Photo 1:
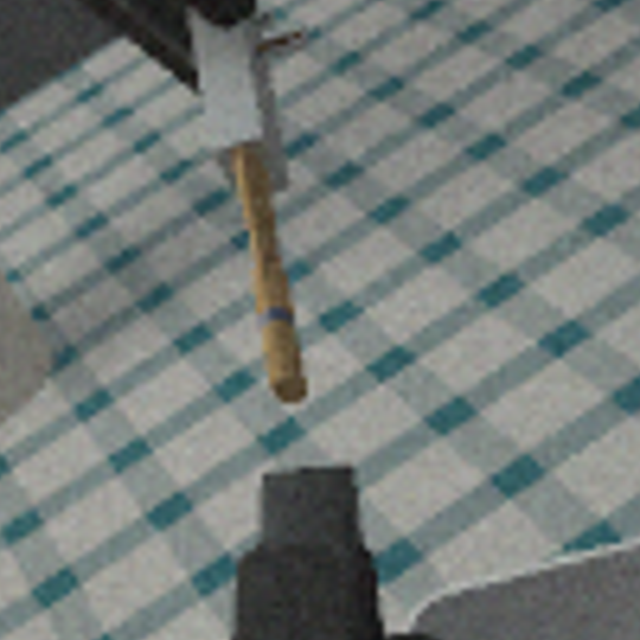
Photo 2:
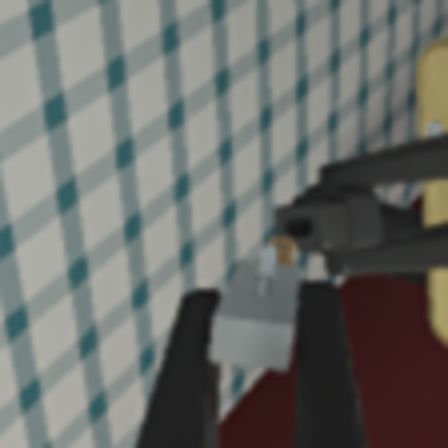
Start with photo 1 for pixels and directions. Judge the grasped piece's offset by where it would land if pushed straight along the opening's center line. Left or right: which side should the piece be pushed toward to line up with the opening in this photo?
right

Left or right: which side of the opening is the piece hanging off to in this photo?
left

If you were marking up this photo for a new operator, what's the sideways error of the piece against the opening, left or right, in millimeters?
Left, 2.4 mm

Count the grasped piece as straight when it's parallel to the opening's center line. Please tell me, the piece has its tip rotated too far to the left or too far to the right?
Too far to the right.

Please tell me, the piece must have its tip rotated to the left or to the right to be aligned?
To the left.

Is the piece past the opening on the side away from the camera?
No

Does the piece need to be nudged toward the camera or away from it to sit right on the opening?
Away from it

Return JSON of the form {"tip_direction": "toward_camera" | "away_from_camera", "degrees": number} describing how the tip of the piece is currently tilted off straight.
{"tip_direction": "away_from_camera", "degrees": 19.7}

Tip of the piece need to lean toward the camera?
Yes

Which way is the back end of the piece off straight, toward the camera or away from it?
Toward the camera, by 19.7°.
